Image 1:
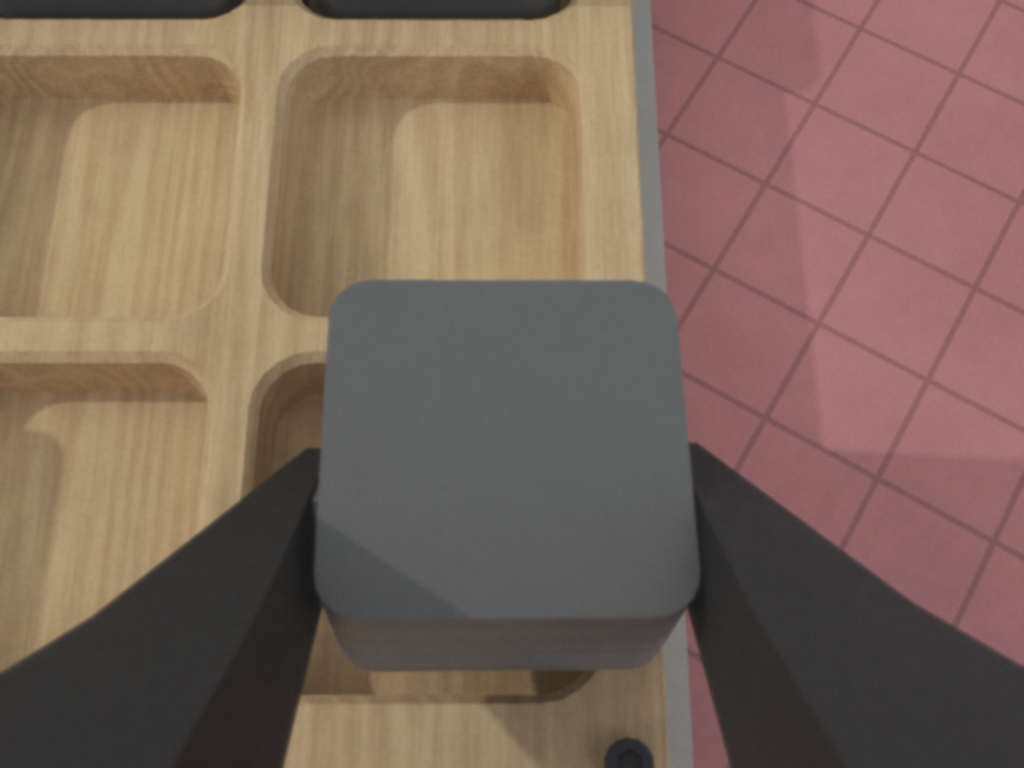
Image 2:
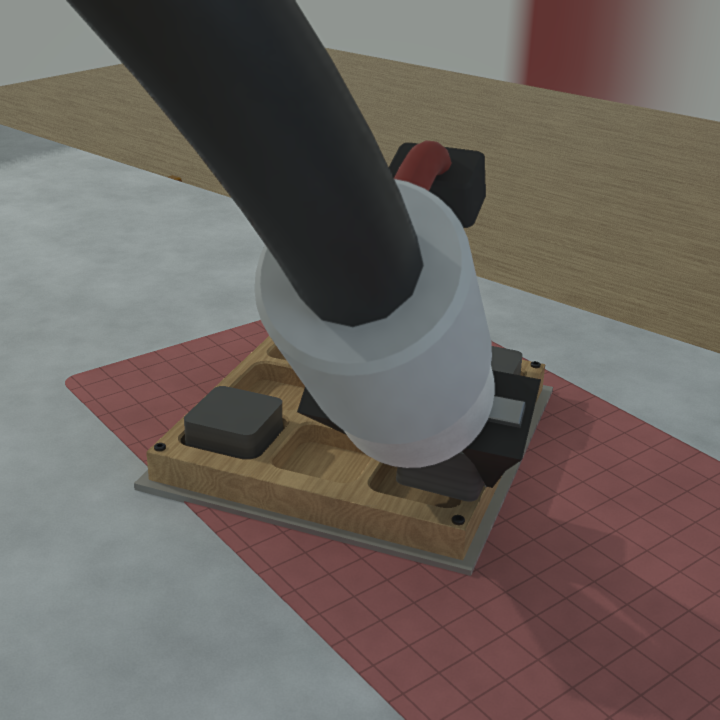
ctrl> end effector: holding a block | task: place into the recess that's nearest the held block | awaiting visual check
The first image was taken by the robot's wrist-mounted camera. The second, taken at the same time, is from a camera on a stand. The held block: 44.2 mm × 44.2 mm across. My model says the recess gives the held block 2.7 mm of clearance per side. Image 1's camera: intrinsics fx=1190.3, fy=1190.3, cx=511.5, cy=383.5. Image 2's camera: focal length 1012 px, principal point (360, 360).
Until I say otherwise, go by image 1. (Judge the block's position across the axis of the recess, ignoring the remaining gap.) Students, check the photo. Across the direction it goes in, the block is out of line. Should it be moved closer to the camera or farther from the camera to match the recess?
Farther

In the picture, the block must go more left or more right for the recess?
More left

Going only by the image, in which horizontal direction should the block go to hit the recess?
Leftward

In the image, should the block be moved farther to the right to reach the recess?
No

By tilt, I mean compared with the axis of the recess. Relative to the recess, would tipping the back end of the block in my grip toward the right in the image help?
No

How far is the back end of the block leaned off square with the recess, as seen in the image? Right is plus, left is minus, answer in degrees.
2°

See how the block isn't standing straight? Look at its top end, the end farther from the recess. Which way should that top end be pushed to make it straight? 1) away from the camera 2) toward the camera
2
